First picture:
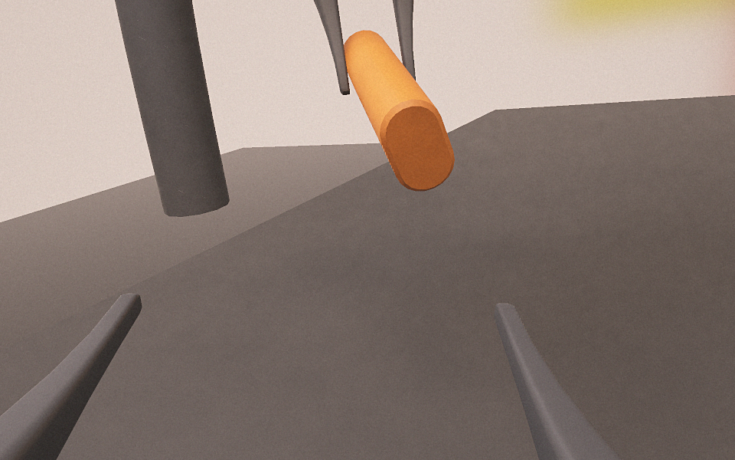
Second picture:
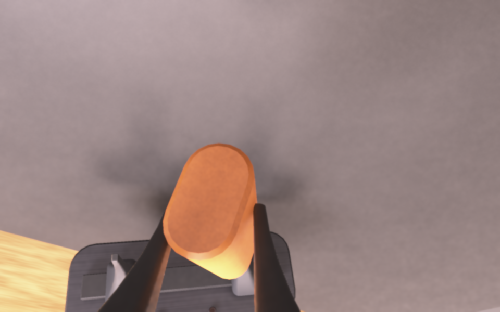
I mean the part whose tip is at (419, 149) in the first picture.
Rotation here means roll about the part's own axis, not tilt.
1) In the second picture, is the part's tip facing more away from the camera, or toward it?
away
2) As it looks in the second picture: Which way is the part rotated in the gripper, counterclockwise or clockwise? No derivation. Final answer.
clockwise
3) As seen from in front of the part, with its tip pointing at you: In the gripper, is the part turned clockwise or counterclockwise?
counterclockwise
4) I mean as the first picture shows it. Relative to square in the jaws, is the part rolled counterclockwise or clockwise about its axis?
counterclockwise
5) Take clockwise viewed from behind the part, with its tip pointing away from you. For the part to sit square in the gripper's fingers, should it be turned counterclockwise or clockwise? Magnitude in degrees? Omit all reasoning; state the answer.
counterclockwise, 17°
